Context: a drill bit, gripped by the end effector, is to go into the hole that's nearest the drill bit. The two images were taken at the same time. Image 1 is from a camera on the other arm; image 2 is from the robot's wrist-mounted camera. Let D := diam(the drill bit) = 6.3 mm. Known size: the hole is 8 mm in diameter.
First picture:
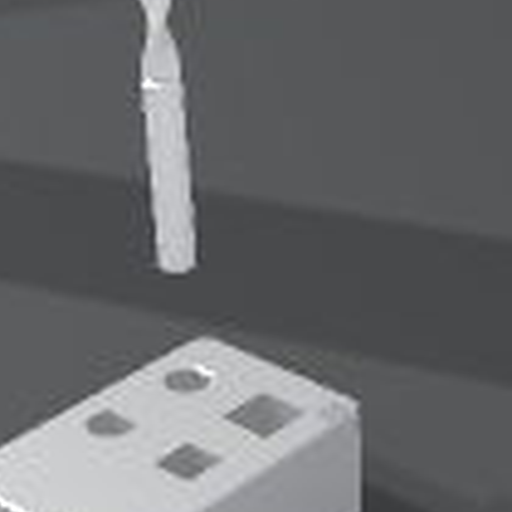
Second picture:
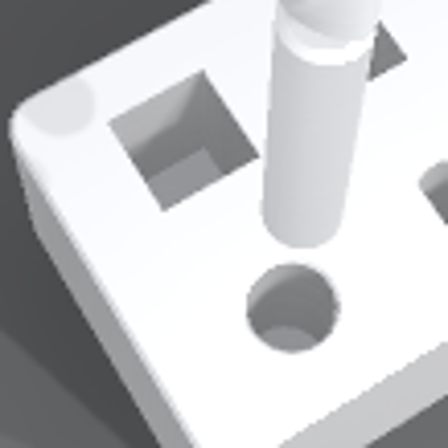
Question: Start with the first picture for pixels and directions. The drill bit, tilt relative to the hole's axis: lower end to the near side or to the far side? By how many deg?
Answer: 0°
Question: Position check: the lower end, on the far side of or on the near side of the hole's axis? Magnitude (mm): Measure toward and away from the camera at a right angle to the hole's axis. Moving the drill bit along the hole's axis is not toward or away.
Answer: near side, 0.1 mm
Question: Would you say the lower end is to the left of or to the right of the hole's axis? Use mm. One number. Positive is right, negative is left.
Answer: -0.1
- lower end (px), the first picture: (178, 266)
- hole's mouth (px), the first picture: (187, 379)
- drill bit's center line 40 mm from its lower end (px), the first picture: (158, 46)
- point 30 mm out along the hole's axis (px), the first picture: (175, 227)
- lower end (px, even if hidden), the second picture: (301, 213)
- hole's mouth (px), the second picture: (291, 305)
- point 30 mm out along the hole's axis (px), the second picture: (303, 178)
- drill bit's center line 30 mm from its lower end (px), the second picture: (322, 45)
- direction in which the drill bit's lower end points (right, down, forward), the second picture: [0.00, 0.53, 0.85]
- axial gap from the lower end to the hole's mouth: 22.7 mm
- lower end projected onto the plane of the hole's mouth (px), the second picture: (292, 304)
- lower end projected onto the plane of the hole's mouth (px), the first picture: (186, 379)
